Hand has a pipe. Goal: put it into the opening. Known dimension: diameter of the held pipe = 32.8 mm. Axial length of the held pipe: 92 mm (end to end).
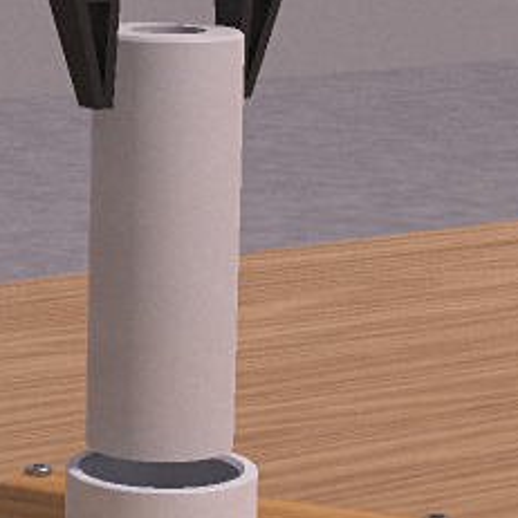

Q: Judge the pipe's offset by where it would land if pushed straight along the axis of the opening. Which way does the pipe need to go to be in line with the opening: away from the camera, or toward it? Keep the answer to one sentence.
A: It needs to go toward the camera.
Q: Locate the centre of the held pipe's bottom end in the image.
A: (159,443)
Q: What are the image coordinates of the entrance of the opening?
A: (161,466)
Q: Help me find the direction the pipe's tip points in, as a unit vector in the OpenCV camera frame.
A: [-0.01, 0.98, 0.18]
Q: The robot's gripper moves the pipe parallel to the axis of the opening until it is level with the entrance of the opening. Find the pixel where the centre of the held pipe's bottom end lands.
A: (158,460)
